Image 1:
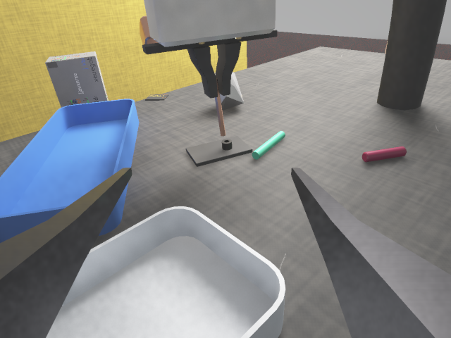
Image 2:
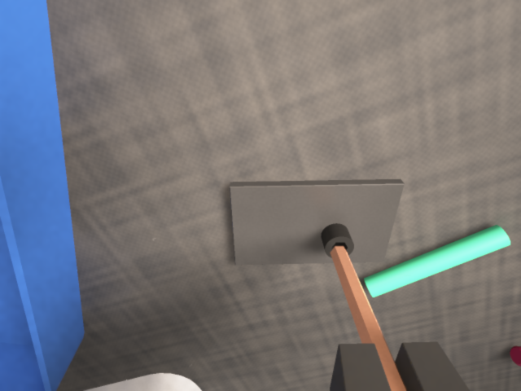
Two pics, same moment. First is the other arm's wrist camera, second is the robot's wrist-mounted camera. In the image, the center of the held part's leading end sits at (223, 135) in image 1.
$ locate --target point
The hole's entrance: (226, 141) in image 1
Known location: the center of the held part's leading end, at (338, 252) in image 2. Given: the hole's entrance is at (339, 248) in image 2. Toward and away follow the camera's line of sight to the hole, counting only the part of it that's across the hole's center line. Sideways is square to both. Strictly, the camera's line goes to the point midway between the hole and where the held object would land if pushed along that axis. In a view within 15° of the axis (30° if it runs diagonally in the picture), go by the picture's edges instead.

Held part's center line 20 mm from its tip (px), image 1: (220, 117)
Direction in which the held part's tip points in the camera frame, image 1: [0.14, 0.90, 0.41]
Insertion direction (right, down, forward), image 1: [0.06, 0.85, 0.52]
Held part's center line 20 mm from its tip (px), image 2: (353, 290)
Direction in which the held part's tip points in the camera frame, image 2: [0.01, -0.39, 0.92]
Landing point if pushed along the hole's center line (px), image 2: (334, 241)
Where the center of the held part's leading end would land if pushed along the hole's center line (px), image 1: (223, 140)
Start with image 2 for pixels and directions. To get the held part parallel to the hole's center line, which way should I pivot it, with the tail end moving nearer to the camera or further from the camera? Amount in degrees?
9 degrees further
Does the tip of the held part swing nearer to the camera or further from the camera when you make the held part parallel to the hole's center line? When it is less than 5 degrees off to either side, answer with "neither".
Nearer
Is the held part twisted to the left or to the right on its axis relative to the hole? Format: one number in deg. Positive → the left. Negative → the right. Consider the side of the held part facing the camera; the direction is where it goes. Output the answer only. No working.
0
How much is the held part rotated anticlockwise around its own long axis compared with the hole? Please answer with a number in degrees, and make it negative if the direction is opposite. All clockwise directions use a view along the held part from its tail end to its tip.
0
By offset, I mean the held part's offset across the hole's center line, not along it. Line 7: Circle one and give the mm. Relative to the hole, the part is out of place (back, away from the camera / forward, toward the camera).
Forward, toward the camera, 3.8 mm
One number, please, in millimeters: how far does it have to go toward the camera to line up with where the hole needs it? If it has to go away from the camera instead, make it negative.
-3.8 mm
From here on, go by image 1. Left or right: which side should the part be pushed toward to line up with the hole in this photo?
right
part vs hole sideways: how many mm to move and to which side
3.2 mm, right
